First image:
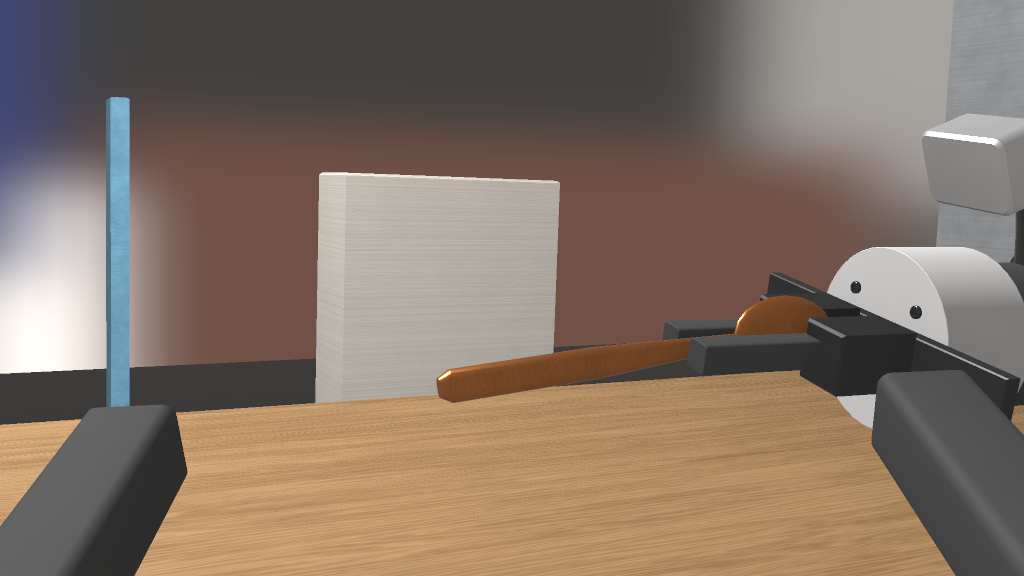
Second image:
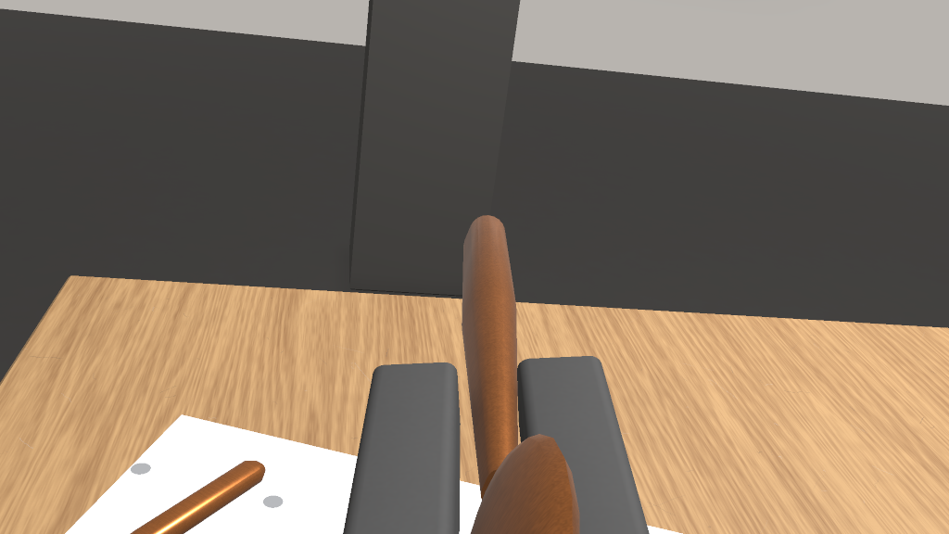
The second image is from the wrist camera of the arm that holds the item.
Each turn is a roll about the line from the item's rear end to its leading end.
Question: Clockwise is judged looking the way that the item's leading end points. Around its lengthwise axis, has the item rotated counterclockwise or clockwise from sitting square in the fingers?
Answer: clockwise
